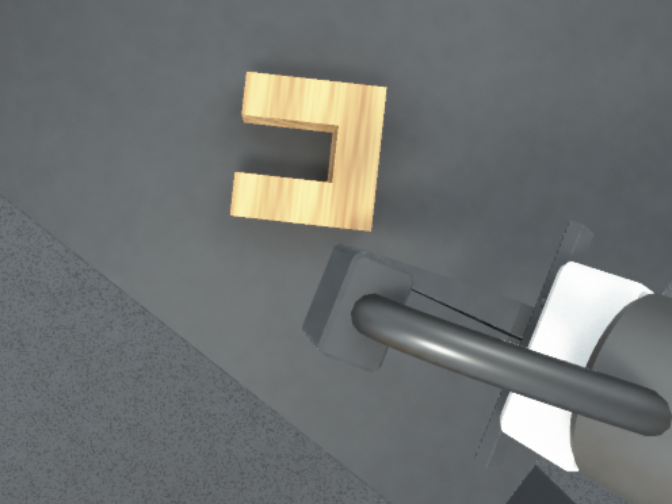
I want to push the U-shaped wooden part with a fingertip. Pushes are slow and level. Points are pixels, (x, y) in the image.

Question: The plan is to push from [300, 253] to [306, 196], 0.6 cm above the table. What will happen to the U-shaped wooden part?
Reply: It slides along with almost no turn.
